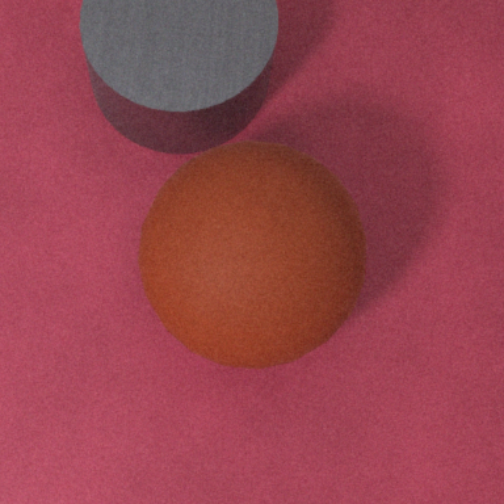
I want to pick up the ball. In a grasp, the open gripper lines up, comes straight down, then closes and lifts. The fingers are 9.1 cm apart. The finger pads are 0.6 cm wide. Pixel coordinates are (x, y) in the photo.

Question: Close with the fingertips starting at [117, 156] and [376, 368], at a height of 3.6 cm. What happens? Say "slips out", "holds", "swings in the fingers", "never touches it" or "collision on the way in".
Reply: holds
